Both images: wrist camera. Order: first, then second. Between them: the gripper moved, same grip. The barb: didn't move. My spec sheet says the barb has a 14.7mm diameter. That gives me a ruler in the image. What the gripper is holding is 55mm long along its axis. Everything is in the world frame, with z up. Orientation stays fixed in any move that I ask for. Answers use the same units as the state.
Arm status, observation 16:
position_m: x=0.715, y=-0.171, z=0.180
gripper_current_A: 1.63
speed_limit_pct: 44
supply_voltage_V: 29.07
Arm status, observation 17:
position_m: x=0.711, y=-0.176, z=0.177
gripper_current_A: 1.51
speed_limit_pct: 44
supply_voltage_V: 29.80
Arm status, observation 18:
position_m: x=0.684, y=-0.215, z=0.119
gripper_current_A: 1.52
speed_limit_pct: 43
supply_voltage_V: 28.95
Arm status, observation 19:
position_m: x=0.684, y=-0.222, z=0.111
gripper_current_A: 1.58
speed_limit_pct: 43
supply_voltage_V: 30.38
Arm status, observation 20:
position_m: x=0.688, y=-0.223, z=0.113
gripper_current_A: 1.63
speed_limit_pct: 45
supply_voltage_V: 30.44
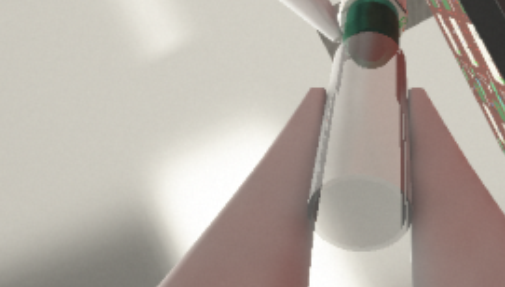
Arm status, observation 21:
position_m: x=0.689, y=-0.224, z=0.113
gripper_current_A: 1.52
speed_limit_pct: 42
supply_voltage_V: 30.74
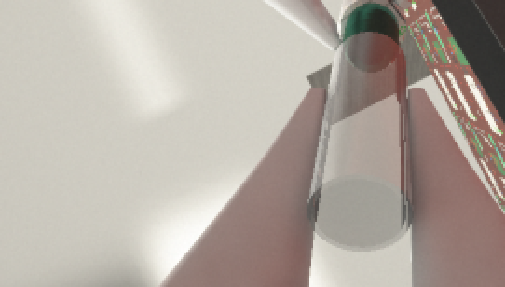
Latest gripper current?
1.52 A
